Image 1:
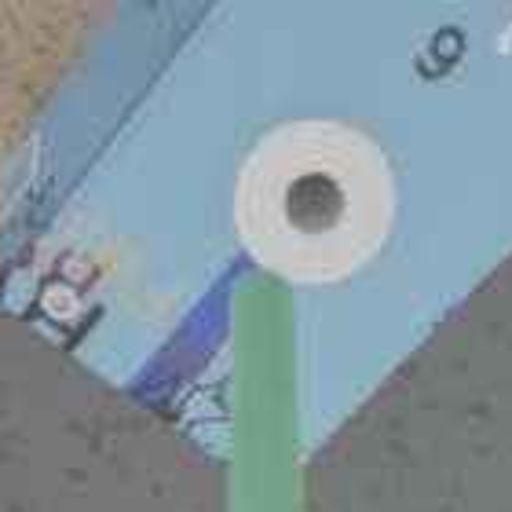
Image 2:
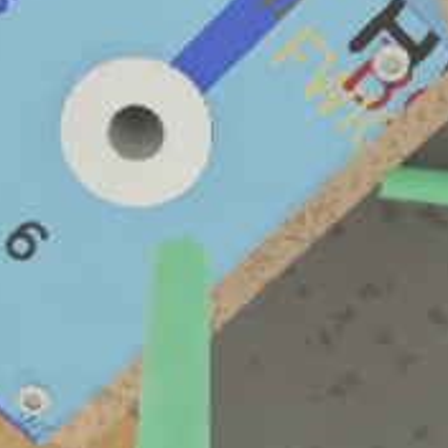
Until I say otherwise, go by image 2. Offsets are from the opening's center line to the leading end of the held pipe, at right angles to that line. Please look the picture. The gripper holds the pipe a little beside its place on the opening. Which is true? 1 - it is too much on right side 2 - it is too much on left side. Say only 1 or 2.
1

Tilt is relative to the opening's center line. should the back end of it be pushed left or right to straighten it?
left

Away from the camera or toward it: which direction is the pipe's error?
Away from the camera.

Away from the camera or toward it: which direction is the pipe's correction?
Toward the camera.

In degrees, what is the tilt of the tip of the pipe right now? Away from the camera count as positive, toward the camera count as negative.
-2°

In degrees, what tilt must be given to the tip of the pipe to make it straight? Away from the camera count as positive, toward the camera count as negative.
+2°

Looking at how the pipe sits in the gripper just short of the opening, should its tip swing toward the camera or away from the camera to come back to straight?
Its tip should swing 2° away from the camera.
